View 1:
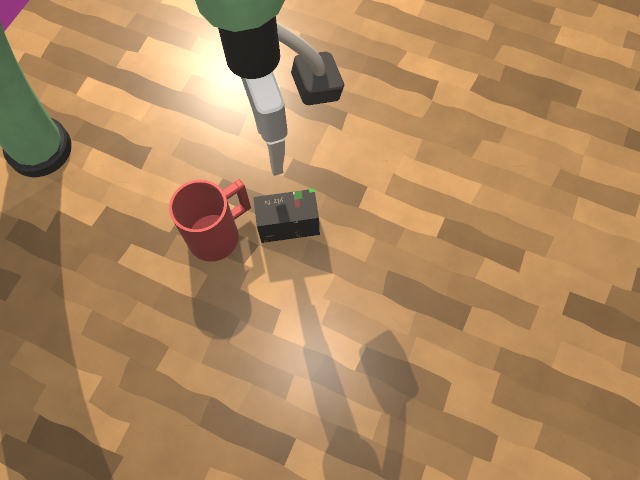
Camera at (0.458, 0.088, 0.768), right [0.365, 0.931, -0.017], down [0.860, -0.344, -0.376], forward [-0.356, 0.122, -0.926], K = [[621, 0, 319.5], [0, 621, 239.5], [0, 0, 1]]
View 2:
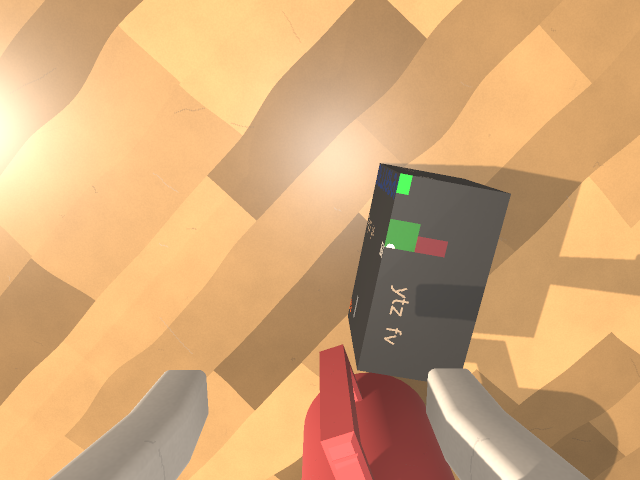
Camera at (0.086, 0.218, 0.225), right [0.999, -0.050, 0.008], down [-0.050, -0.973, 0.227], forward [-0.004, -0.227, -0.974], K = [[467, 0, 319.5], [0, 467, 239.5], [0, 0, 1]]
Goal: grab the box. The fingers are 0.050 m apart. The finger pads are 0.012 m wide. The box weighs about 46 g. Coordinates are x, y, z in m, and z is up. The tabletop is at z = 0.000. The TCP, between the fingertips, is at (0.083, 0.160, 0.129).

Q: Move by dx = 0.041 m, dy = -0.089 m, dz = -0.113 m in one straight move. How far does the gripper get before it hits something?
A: About 0.087 m

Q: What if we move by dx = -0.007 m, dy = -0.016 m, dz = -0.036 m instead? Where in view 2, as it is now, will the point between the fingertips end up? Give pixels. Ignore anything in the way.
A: (298, 378)

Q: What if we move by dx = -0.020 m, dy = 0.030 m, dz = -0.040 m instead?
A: (243, 231)

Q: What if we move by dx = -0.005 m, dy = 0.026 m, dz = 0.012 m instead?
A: (284, 306)

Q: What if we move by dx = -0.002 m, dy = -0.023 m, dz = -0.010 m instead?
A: (314, 454)

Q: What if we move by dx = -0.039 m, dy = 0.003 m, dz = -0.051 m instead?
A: (199, 308)

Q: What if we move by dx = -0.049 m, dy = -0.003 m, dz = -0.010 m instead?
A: (123, 392)

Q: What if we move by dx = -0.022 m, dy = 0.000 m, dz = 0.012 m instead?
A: (209, 430)
